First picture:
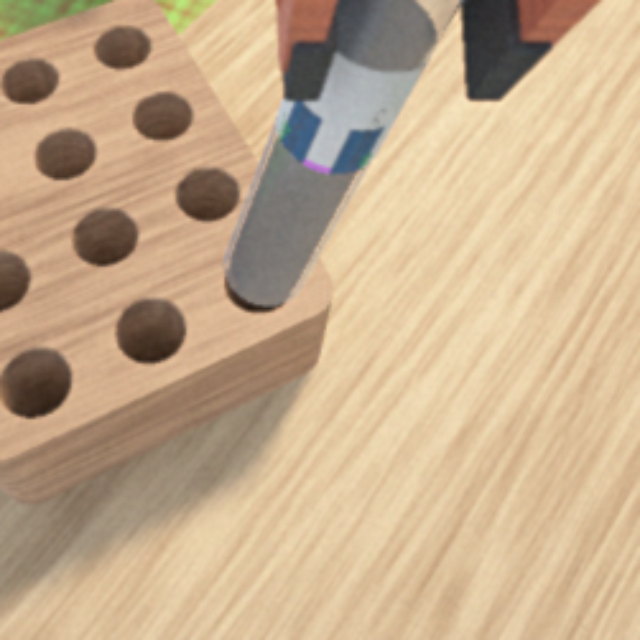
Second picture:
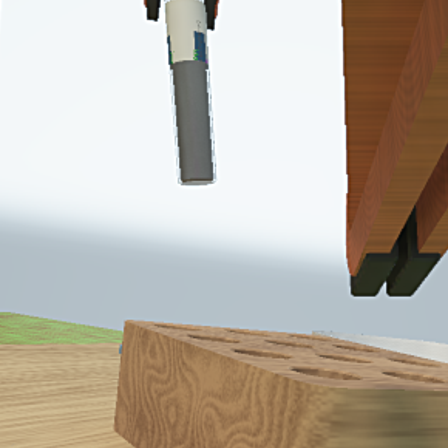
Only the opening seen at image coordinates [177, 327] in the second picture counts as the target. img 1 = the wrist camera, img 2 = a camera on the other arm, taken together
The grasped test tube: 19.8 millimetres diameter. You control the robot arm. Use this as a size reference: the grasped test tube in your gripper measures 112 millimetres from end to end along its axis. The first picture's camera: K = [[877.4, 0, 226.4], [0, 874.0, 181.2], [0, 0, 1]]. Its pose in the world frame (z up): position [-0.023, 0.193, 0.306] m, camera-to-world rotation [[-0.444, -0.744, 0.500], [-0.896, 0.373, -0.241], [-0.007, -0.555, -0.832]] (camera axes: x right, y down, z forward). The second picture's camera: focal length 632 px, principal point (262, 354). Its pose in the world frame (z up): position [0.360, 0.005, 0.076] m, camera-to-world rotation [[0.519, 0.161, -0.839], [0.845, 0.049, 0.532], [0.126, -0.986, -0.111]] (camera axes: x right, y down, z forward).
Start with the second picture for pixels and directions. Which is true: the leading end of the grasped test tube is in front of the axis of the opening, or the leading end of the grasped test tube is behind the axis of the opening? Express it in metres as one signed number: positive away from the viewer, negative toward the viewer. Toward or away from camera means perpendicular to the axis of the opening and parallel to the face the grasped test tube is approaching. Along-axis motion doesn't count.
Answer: +0.0330

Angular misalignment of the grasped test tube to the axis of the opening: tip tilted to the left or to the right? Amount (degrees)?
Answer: Right, 11°

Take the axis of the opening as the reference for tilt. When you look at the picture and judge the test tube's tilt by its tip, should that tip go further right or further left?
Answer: The tip should go further left.

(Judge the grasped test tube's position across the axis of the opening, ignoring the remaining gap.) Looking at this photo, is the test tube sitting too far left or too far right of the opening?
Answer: It's sitting too far right.

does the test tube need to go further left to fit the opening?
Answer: yes
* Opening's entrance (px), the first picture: (258, 281)
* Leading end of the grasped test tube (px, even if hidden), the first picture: (263, 269)
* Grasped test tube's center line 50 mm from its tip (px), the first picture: (320, 148)
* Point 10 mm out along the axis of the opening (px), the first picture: (259, 267)
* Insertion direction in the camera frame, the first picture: [0.01, 0.55, 0.83]
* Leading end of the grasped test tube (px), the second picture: (197, 183)
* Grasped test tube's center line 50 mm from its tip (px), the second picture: (190, 79)
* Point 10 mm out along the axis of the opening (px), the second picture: (179, 305)
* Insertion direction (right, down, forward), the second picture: [-0.13, 0.99, 0.11]
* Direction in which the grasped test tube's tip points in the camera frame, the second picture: [0.06, 0.99, 0.13]
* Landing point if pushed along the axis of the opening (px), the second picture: (181, 322)
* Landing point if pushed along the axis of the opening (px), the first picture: (257, 378)
